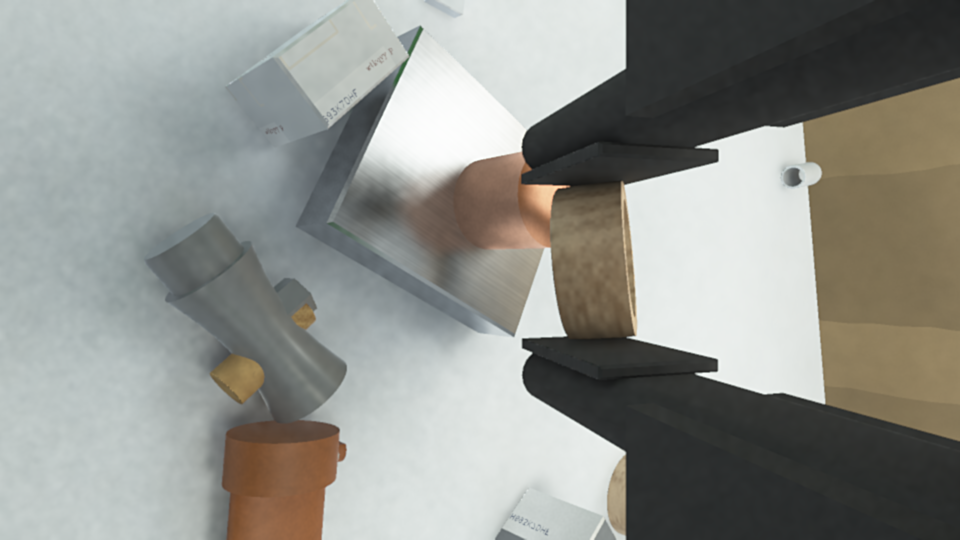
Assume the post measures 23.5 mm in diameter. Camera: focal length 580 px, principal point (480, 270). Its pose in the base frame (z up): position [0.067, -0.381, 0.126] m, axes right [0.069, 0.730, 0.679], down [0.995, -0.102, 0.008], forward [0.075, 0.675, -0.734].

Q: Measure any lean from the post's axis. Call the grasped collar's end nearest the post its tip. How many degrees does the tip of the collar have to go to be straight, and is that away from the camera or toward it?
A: 30°, away from the camera

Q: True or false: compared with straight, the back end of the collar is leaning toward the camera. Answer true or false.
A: false

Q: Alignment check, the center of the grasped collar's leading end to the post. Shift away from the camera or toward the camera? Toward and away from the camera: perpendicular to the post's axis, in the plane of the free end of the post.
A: away

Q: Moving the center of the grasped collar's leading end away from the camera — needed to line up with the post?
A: yes

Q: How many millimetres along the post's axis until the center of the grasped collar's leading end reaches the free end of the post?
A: 9.5 mm

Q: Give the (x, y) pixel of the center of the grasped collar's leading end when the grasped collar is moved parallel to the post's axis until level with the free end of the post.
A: (531, 263)

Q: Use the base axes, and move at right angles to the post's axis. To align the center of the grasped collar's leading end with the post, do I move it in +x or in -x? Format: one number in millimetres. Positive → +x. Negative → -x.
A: -14.7

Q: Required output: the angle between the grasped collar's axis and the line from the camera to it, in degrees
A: 81°

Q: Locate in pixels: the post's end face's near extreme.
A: (517, 197)

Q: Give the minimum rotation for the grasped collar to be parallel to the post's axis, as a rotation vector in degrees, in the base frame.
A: [30, 2, 0]

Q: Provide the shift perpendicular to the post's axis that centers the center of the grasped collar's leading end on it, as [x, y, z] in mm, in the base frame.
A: [-14.7, 8.5, 0.0]

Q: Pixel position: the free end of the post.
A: (552, 197)

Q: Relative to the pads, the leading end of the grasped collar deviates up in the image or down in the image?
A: down

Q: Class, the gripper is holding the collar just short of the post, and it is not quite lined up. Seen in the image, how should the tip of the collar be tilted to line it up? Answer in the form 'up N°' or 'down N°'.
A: up 3°

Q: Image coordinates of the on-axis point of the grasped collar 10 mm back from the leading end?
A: (612, 259)

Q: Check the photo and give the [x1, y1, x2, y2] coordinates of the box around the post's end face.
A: [517, 146, 583, 247]

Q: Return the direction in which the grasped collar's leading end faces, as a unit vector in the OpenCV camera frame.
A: [-0.95, 0.08, 0.30]

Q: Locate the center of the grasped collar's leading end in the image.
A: (565, 263)
